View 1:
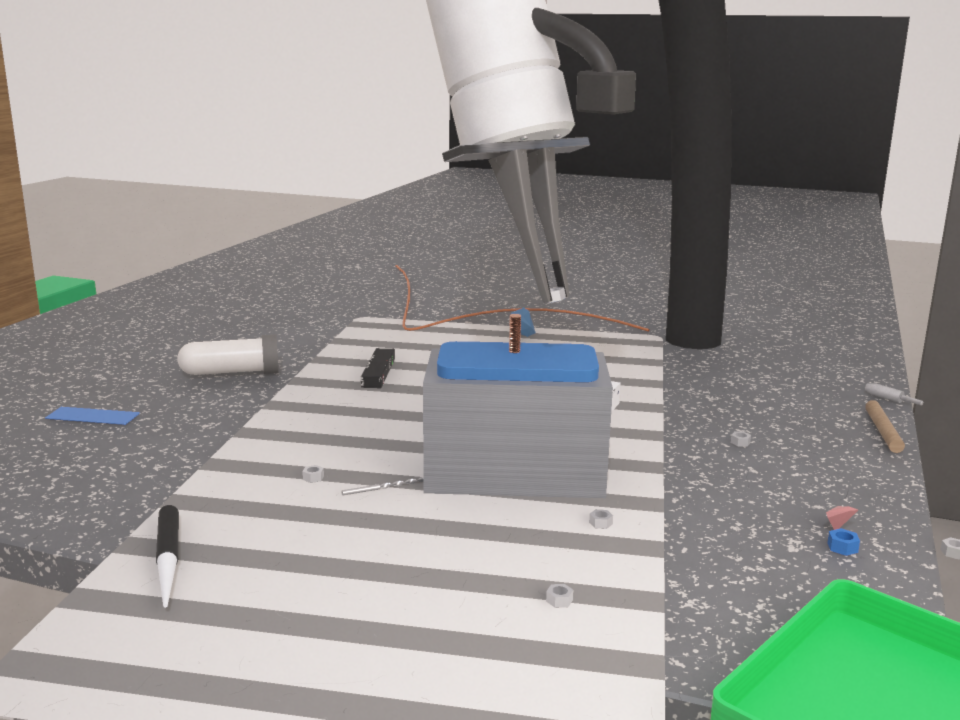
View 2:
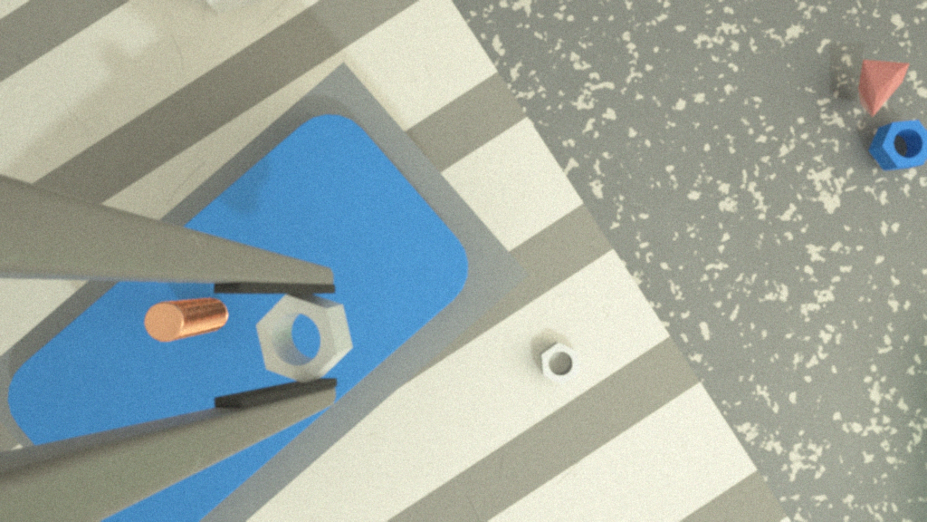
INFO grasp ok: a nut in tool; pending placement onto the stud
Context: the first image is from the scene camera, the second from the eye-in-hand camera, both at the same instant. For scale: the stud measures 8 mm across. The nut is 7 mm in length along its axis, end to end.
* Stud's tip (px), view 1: (515, 315)
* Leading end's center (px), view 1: (554, 300)
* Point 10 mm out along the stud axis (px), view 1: (515, 300)
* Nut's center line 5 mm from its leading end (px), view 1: (553, 292)
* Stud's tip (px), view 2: (163, 321)
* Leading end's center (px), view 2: (314, 333)
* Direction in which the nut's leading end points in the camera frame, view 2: [0.22, -0.04, 0.97]
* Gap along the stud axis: 17.3 mm
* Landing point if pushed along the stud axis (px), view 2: (333, 326)
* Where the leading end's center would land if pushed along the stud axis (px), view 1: (553, 325)
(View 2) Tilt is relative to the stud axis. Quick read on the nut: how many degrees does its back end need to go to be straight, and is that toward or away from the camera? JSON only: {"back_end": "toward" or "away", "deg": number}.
{"back_end": "toward", "deg": 14}
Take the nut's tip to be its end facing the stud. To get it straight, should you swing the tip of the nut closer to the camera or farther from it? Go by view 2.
farther
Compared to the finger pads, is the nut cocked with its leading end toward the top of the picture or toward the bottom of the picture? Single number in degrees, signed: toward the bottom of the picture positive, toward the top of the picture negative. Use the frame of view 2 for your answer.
-5
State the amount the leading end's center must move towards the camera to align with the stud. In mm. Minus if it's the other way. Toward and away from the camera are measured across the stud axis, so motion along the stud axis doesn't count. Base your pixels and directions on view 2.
-32.4
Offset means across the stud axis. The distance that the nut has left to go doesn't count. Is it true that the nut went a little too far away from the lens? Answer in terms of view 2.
No
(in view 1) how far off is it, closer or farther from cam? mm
closer, 21.8 mm
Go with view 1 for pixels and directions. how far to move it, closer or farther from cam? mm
farther, 21.8 mm
